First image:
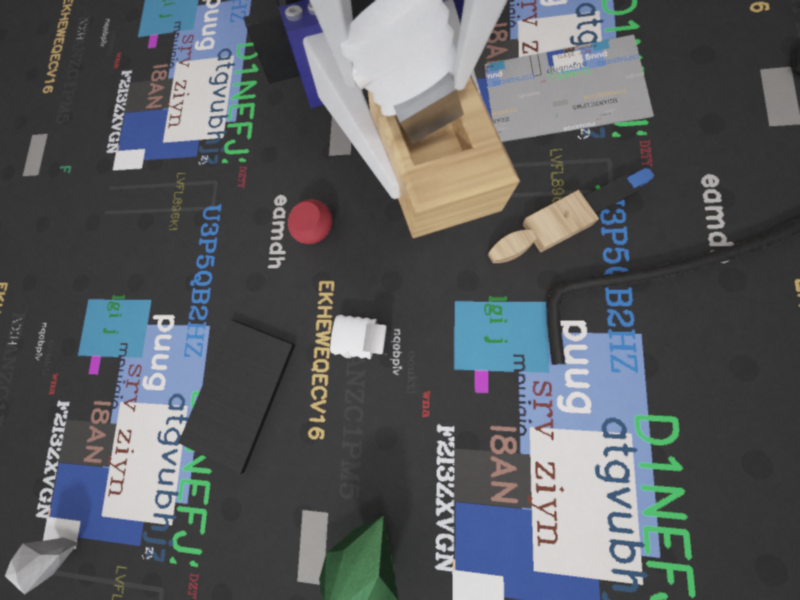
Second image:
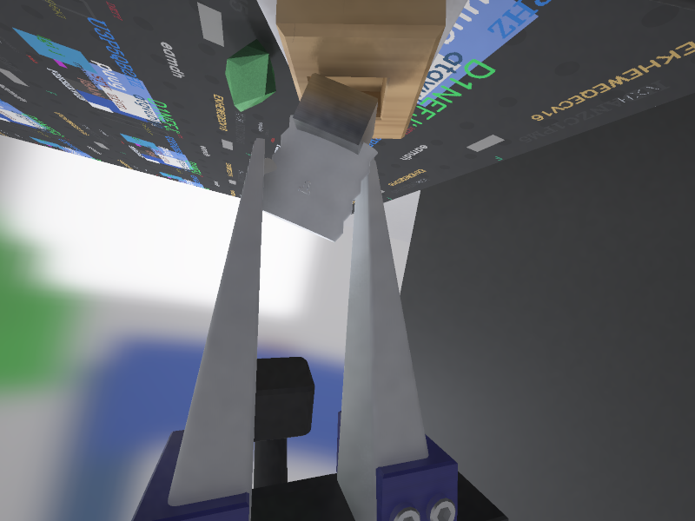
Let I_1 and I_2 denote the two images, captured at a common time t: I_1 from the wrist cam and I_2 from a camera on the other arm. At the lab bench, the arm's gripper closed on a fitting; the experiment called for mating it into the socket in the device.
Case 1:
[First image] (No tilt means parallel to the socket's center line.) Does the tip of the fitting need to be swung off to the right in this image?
No.
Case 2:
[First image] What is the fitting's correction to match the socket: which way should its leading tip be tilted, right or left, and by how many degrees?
Left, 19 degrees
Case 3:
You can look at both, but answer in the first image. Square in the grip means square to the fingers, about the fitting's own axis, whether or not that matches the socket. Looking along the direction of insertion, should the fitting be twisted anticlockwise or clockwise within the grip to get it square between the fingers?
clockwise
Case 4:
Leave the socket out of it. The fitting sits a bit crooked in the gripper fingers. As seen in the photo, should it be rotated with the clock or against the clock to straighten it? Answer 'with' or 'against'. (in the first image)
with
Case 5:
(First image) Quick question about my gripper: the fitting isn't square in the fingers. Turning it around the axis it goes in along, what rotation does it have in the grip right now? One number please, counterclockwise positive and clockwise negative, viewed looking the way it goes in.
22°
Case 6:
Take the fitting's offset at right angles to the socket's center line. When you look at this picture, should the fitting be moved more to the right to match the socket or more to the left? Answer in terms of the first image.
right
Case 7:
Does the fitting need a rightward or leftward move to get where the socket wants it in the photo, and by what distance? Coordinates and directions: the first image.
Rightward, 2.1 mm
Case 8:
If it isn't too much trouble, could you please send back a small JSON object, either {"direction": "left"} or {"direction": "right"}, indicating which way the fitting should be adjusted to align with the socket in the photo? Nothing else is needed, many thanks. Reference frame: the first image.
{"direction": "right"}
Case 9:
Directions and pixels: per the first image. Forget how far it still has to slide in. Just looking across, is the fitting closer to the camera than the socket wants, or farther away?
farther away
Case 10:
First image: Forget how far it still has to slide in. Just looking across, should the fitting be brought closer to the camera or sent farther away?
closer
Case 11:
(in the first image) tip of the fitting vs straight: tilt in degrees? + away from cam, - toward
+10°
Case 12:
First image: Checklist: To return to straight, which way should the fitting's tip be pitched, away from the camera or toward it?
The tip should be pitched 10° toward the camera.
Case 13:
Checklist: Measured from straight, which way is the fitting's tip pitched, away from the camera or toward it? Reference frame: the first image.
The tip is pitched 10° away from the camera.
